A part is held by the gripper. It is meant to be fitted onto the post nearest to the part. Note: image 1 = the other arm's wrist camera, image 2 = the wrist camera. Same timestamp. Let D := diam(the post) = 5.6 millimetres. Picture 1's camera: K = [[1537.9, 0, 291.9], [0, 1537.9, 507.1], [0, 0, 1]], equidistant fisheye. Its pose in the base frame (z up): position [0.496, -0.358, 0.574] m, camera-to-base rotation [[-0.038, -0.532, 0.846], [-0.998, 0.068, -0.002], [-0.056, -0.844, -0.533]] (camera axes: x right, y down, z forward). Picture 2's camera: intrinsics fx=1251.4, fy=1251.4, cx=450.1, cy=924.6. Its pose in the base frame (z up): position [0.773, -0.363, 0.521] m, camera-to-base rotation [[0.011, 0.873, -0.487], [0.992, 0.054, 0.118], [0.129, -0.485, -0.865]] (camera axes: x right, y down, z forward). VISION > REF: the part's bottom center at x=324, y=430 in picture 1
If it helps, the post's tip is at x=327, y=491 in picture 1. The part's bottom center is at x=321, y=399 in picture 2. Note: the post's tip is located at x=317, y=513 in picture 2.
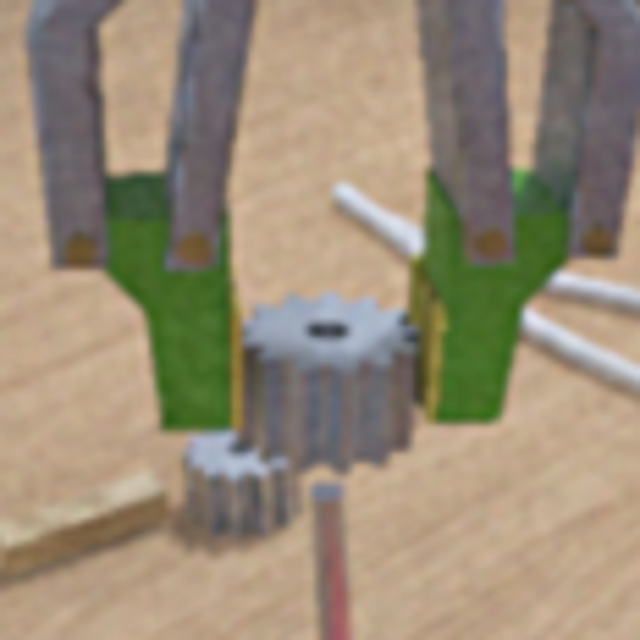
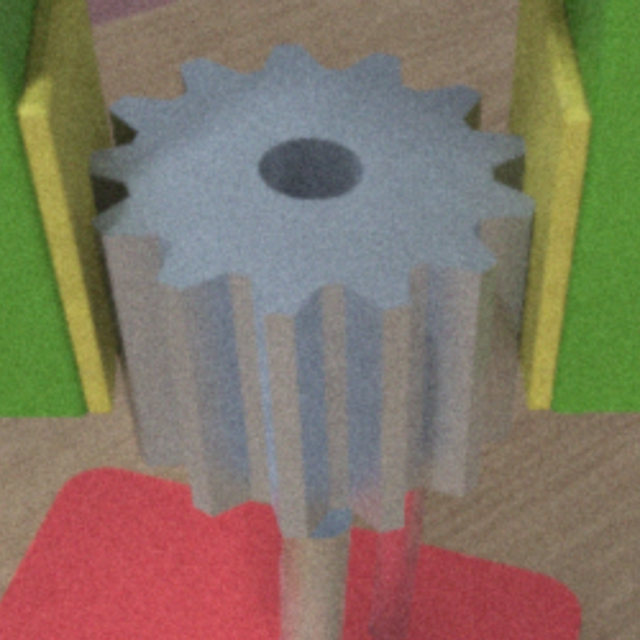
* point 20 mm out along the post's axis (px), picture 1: x=321, y=375
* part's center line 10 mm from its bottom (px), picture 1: x=326, y=370
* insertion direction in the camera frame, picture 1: [0.06, 0.84, 0.53]
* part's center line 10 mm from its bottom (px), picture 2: x=315, y=269
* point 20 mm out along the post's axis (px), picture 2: x=328, y=278
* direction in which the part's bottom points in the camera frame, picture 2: [-0.05, 0.48, 0.88]
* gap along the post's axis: 10.7 mm
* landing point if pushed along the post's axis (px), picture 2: x=315, y=513
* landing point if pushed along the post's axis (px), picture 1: x=327, y=490

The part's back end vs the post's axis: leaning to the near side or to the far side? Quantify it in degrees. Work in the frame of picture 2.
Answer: 1 degree to the near side

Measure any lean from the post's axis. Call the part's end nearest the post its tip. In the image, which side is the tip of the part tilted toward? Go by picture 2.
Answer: Right

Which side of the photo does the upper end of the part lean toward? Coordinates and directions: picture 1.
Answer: The right.

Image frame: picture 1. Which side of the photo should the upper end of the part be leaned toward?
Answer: The left.

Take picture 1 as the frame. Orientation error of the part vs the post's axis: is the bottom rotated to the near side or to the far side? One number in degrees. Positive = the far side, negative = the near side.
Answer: -1
